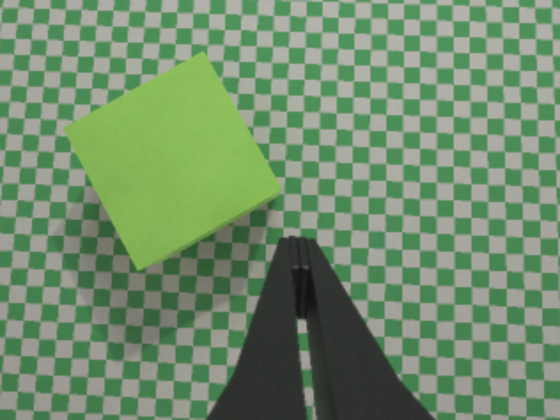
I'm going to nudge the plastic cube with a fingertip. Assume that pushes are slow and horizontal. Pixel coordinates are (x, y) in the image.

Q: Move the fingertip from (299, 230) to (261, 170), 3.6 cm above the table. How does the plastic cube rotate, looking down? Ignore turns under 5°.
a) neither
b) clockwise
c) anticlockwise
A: c

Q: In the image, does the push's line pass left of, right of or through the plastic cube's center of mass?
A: Right of it

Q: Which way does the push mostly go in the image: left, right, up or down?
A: up
